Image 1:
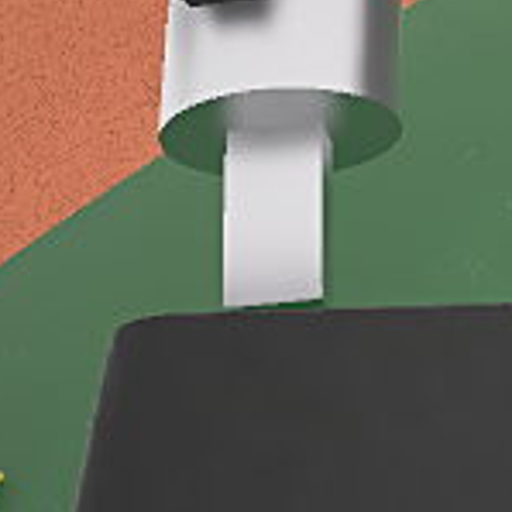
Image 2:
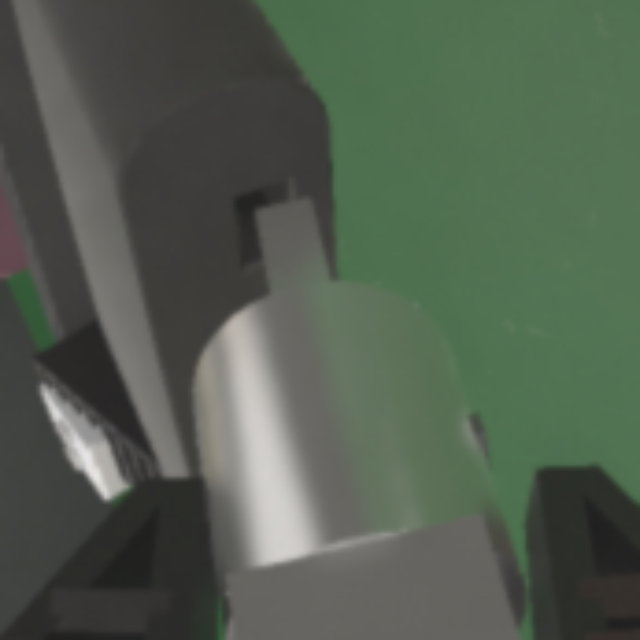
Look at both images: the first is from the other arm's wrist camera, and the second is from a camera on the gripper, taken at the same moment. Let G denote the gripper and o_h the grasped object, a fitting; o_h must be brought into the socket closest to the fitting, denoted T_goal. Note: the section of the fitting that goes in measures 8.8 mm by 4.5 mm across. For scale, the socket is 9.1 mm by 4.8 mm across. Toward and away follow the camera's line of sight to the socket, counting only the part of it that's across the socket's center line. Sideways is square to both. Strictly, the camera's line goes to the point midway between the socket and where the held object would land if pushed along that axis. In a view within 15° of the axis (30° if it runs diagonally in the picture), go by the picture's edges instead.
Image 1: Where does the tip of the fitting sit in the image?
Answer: (279, 310)
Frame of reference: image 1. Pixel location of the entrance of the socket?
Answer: (323, 381)
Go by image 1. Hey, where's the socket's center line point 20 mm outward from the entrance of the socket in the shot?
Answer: (357, 183)
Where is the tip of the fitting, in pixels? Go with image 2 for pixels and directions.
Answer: (292, 240)
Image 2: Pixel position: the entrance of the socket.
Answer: (267, 226)
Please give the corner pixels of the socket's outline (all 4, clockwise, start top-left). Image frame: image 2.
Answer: (237, 200), (289, 182), (295, 251), (246, 269)
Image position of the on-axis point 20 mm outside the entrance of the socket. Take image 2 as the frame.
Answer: (365, 398)
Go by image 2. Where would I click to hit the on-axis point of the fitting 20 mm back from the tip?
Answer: (334, 432)
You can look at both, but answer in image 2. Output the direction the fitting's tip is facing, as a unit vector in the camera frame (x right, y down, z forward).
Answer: [-0.19, -0.65, 0.74]
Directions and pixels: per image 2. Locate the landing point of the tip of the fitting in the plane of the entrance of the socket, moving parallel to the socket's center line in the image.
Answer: (261, 186)
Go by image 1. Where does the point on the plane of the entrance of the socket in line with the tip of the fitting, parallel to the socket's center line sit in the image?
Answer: (266, 381)
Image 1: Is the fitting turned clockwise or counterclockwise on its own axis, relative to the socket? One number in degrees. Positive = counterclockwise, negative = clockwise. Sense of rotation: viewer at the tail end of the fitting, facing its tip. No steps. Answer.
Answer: 6
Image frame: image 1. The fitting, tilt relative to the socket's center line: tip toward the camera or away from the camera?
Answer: Away
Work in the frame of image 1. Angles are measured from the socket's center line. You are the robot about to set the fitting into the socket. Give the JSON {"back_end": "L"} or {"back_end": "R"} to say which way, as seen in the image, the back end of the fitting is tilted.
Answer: {"back_end": "L"}
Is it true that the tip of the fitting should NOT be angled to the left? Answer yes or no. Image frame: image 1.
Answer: no
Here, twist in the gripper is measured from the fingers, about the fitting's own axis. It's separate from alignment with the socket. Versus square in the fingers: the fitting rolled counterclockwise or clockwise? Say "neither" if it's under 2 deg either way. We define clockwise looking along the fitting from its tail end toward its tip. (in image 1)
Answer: Counterclockwise
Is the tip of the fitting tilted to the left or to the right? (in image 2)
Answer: The tip is tilted to the right.
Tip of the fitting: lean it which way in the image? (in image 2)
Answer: Left
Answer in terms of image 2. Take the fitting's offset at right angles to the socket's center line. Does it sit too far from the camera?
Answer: No.
